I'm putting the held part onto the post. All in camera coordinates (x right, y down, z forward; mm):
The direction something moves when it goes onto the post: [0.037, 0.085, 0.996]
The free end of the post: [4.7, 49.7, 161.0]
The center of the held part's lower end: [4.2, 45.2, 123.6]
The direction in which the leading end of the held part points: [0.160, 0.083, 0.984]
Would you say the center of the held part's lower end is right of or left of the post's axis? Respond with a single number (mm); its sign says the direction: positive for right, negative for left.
1.0
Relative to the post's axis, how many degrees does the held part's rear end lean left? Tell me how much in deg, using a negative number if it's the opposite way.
7
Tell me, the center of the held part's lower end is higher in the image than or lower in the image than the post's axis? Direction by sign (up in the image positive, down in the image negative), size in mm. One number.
1.4
